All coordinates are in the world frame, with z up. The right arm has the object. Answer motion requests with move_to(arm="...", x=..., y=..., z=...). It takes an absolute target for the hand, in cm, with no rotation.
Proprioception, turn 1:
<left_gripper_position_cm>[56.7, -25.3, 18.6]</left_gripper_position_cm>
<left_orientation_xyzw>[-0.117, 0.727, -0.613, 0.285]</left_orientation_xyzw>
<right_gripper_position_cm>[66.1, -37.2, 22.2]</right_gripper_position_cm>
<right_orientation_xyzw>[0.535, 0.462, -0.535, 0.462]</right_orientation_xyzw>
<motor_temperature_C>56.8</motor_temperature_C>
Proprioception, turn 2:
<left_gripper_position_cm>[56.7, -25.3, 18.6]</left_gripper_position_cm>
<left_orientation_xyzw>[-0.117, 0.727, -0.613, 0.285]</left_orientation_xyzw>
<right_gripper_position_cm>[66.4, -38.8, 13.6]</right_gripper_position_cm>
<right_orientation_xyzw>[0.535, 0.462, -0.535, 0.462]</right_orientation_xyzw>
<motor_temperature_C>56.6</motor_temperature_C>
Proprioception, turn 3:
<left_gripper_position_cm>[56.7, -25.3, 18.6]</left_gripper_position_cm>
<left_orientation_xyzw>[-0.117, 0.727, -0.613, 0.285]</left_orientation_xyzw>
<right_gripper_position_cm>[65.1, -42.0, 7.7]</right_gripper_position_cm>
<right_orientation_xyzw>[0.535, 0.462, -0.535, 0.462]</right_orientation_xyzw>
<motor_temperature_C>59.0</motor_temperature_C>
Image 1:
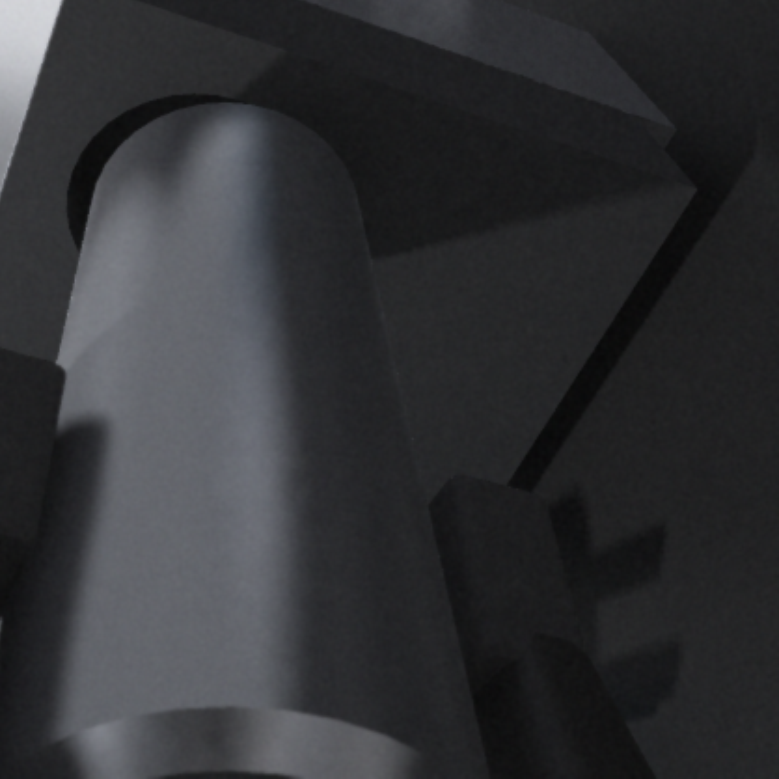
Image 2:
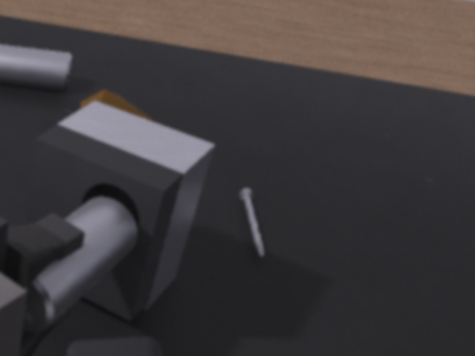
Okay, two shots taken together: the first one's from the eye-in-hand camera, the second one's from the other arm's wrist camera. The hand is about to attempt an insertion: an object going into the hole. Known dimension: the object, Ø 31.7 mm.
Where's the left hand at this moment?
[56.7, -25.3, 18.6]

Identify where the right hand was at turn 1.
[66.1, -37.2, 22.2]
